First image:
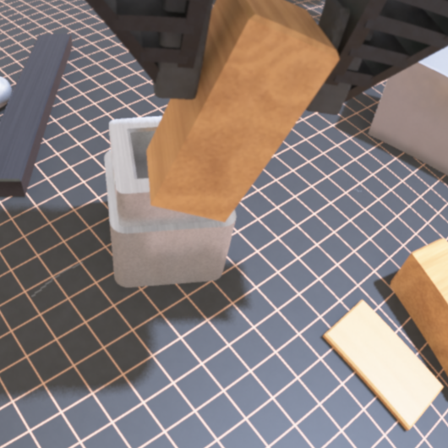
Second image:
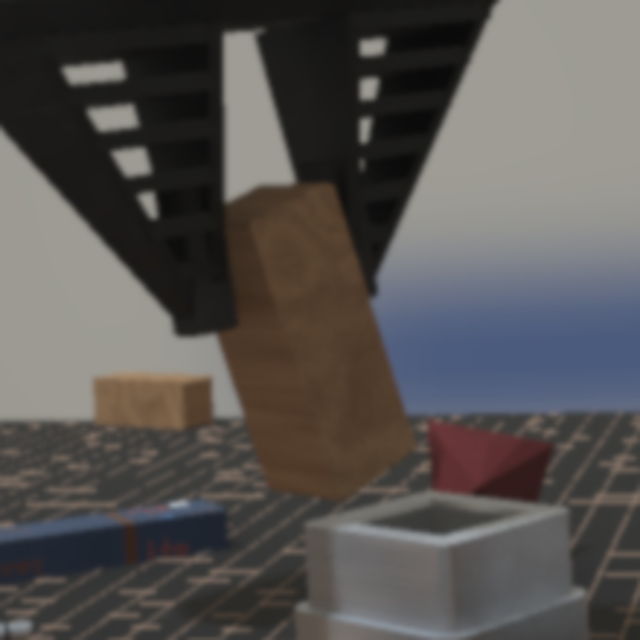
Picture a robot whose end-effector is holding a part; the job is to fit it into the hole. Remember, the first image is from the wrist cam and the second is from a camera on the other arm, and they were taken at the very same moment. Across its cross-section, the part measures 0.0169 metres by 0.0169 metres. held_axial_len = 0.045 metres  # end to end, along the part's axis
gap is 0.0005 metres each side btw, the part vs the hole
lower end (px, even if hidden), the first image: (183,187)
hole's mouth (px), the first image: (168,149)
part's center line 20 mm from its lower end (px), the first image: (223,119)
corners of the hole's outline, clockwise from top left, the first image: (129,130), (196,126), (211,172), (137,176)
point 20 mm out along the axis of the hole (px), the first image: (171,83)
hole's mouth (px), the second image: (436,516)
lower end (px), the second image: (344,472)
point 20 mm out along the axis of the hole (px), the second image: (429,380)
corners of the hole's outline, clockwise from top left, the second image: (349,521), (431,500), (522,511), (442,534)
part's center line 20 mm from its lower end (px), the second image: (305,354)
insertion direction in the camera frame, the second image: [0.05, 1.00, -0.01]
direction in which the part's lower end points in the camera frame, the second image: [0.29, 0.93, 0.21]
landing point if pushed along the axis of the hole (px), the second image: (345,504)
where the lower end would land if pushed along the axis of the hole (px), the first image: (182,202)

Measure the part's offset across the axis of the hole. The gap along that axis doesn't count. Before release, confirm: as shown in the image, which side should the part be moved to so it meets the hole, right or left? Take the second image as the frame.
Right

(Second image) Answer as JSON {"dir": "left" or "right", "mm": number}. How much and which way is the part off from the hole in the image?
{"dir": "left", "mm": 14}

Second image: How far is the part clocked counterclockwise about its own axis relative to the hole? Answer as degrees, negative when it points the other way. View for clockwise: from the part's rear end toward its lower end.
-4

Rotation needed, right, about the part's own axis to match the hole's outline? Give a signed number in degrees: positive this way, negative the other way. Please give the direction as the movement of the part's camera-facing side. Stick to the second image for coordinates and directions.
+4

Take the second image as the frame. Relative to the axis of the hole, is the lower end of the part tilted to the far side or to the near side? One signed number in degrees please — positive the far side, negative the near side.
+13

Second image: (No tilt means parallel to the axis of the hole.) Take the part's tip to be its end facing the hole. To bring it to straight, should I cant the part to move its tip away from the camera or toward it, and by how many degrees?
Tip toward the camera, 13°

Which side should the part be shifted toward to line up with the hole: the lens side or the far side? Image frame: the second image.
the lens side

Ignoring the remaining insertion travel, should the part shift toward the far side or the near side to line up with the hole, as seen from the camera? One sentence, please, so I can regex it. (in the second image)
It should shift toward the near side.

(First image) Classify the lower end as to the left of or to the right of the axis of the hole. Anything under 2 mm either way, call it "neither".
right

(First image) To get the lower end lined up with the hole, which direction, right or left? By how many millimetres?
4 mm left
